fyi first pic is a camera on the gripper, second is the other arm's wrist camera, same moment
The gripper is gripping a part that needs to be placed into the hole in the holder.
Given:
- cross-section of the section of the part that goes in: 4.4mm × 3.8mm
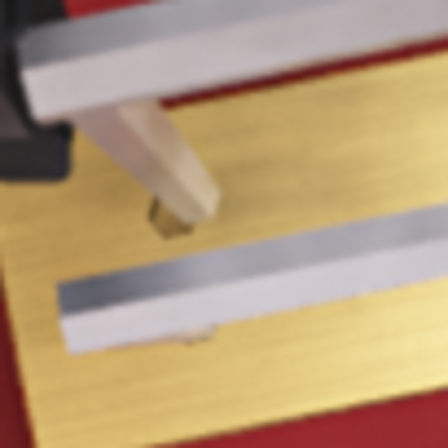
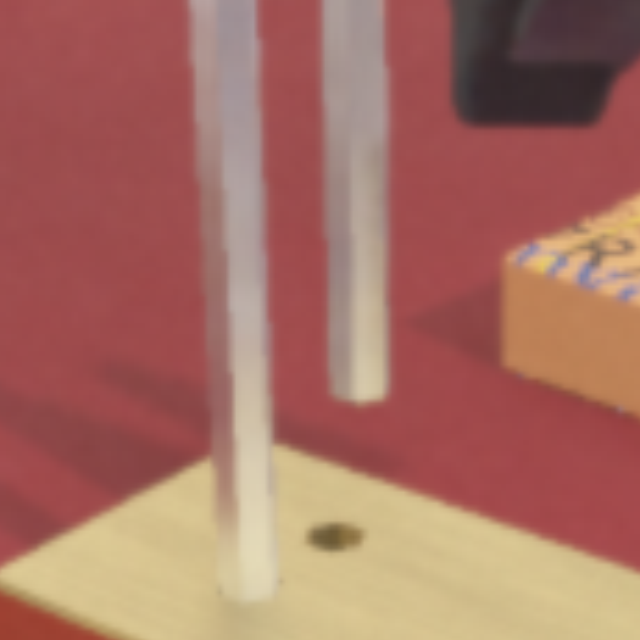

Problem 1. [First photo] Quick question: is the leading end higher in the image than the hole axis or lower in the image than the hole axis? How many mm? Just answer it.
higher, 1 mm
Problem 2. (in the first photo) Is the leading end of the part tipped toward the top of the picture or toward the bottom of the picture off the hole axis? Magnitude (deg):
down, 0.6°
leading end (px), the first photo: (194, 198)
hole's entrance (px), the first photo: (173, 213)
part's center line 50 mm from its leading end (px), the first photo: (131, 127)
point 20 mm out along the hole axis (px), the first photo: (152, 197)
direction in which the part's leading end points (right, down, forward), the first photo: [-0.01, 0.01, 1.00]
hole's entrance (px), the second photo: (334, 537)
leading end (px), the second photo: (359, 392)
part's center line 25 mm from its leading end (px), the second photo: (354, 53)
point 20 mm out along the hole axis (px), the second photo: (326, 284)
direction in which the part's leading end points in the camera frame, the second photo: [0.04, 0.92, 0.40]
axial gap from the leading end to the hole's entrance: 12 mm
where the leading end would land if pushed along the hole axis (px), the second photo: (363, 548)
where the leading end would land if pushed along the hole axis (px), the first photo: (204, 207)
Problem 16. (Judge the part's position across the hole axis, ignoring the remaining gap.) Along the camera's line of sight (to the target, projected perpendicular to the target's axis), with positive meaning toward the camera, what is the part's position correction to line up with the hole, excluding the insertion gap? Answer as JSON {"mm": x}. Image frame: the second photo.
{"mm": -2}
